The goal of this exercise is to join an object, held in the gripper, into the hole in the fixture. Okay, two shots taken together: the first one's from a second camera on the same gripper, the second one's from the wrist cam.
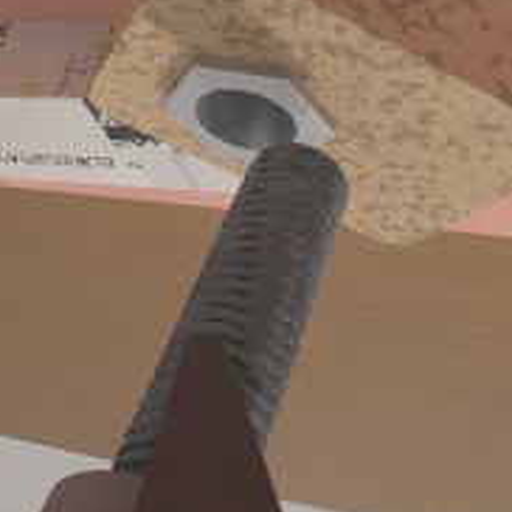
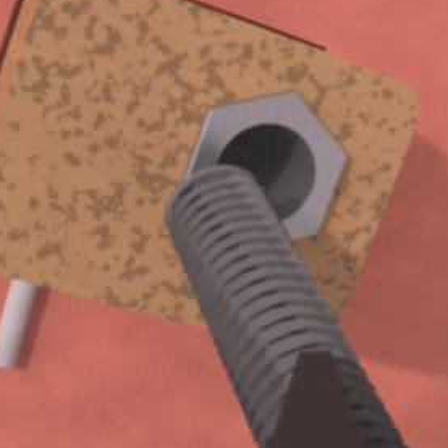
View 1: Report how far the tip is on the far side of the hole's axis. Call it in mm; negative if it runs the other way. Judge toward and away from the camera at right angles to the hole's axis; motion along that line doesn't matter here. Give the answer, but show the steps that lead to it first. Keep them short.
View 1: tip at (298,181), hole at (245,121)
View 2: tip at (214,206), hole at (266,174)
Let g be the gap along the axis, d the offset away from view 1's camera, and s the offset to the right in view 1
s ≈ 13.2 mm
In view 1 it looks 8.0 mm out along the axis: 0.85 g + 0.53 d - 0.02 s = 8.0
In view 2 it looks -3.3 mm out along the axis: 0.36 g - 0.62 d - 0.7 s = -3.3
Solving: g = 11.5 mm, d = -2.9 mm
Answer: -2.9
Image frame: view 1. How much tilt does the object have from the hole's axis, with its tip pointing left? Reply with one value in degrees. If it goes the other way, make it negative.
-5
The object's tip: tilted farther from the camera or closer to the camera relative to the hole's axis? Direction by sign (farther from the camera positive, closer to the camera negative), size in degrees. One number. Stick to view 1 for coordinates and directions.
20
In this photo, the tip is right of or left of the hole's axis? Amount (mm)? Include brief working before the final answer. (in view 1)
Tip at (298,181), hole at (245,121)
Gap along the axis ≈ 11.6 mm
Pushed straight in, it lands at (312,132)
Its miss has a component of 67.0 px right
Scale that way ≈ 5.07 px/mm
Offset = 67.0 / 5.07 = 13.2 mm
Answer: right, 13.2 mm
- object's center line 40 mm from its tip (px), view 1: (239,332)
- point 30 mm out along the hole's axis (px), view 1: (204,252)
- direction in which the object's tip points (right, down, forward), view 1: [0.32, -0.63, 0.71]
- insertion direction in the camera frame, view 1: [0.28, -0.86, 0.44]
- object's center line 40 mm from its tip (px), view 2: (284,353)
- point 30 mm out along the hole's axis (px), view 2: (312,216)
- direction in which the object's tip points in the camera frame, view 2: [-0.35, -0.59, 0.73]
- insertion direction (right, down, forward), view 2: [-0.30, -0.29, 0.91]
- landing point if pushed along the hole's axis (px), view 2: (201,190)
